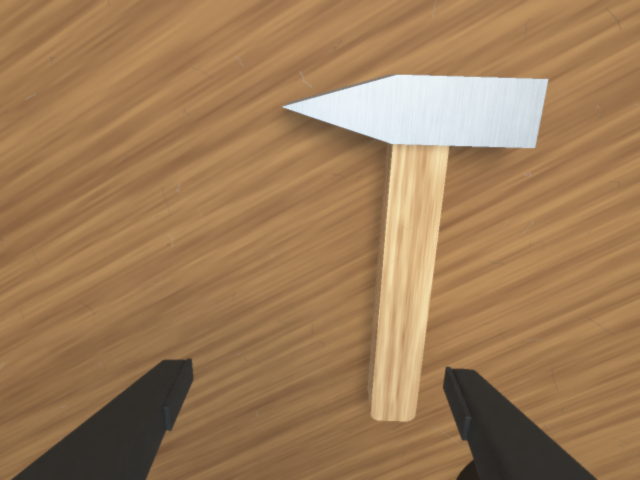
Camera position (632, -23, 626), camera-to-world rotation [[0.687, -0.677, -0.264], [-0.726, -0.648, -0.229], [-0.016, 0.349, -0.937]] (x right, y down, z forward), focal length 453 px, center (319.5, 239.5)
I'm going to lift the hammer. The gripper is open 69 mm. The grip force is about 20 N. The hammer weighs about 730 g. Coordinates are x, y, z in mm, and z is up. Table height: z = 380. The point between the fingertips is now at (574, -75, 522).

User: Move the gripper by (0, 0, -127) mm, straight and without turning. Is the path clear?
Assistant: No.

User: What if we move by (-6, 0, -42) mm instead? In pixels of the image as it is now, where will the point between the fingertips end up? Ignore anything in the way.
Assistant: (308, 311)

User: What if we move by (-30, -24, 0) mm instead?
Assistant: (307, 476)

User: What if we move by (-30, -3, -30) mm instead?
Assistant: (267, 375)

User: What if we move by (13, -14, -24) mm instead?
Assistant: (378, 328)

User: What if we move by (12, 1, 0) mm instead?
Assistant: (344, 343)

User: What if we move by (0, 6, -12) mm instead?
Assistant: (304, 335)

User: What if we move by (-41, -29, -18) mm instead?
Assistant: (299, 460)

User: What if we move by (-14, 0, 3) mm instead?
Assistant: (283, 409)
